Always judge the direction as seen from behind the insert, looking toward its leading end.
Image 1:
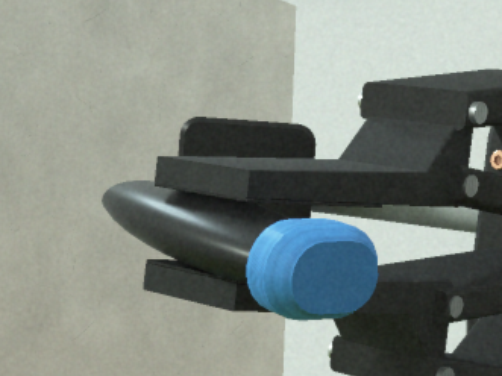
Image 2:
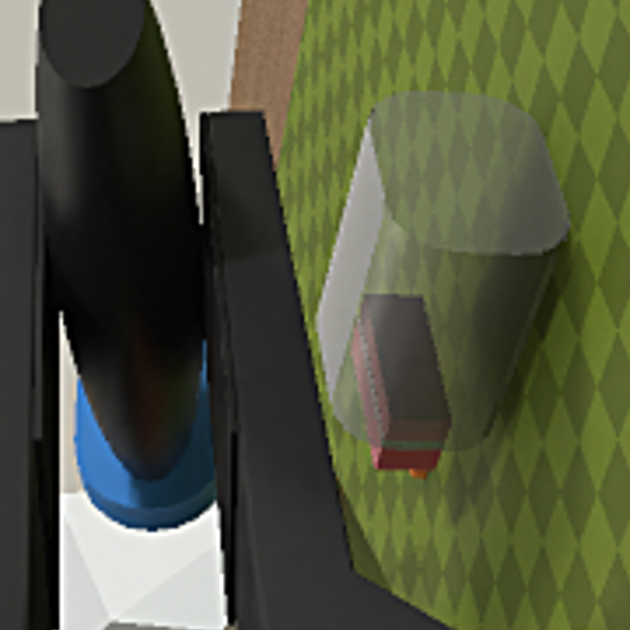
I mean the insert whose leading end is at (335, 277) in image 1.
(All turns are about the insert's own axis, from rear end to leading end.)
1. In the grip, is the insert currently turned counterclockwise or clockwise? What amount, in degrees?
3.8 deg clockwise
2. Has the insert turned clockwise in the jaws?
Yes
